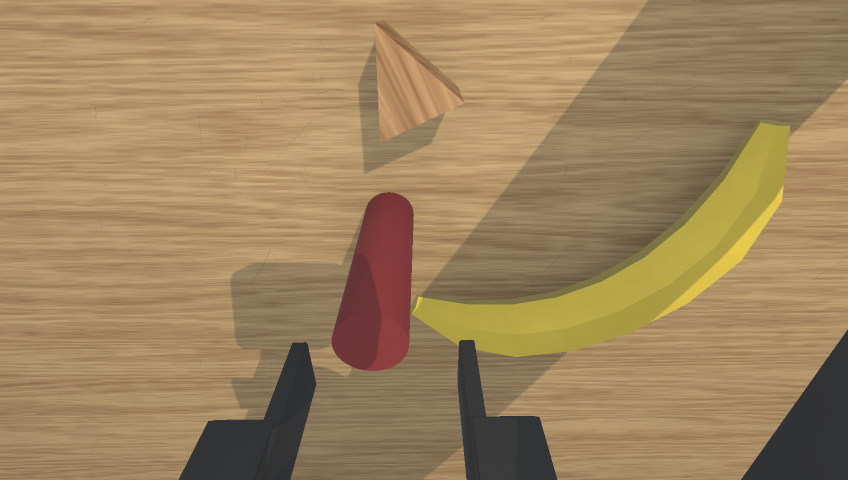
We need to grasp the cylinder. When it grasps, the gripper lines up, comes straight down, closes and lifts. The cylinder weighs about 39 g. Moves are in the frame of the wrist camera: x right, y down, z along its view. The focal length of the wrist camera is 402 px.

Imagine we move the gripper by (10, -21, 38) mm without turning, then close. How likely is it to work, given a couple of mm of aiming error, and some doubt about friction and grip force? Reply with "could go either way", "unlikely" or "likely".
unlikely

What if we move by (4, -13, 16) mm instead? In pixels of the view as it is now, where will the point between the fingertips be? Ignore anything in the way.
(402, 303)

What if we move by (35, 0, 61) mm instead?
(479, 318)
